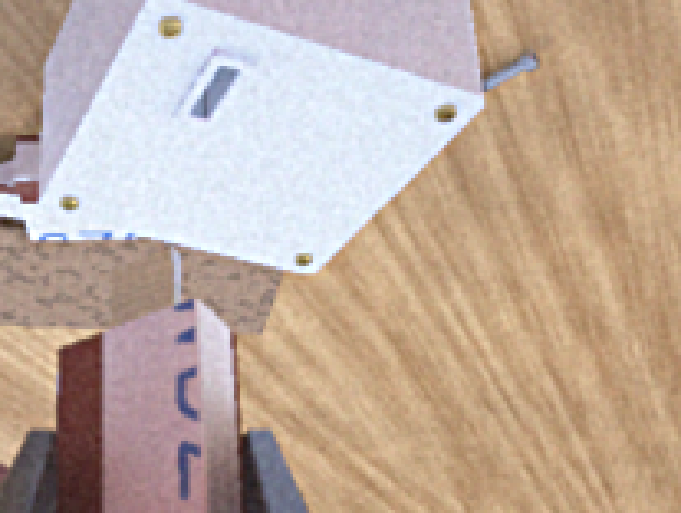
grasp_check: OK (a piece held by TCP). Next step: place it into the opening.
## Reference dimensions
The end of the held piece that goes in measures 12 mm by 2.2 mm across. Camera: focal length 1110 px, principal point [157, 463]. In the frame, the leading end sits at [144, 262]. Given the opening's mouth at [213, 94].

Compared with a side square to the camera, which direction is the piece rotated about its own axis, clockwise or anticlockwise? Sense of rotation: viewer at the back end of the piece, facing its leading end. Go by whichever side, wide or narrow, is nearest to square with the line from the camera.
Anticlockwise
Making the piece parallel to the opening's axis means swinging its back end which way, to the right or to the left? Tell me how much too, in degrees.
1.3° left
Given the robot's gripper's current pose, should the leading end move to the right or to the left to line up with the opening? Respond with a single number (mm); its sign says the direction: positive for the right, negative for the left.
+12
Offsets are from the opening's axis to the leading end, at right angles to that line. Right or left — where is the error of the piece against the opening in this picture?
Left
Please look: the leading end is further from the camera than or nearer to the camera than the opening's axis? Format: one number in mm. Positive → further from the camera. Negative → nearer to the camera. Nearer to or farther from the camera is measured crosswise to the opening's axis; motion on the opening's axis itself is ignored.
-2
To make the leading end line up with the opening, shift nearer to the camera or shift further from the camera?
Further
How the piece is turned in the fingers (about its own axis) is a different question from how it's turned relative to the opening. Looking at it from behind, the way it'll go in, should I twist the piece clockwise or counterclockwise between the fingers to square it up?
clockwise
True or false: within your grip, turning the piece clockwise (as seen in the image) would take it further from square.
False
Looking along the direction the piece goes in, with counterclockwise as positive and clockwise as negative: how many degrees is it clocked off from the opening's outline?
-35.7°
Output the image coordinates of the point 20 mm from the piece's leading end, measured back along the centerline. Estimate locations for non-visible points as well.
[146, 369]
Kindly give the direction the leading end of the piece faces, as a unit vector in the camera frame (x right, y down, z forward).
[-0.02, -0.90, 0.43]
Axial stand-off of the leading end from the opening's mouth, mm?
35 mm
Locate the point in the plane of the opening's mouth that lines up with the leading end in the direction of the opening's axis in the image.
[144, 88]
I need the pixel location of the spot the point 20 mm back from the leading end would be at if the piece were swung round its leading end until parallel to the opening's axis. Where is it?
[144, 373]
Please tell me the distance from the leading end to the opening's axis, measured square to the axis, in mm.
12
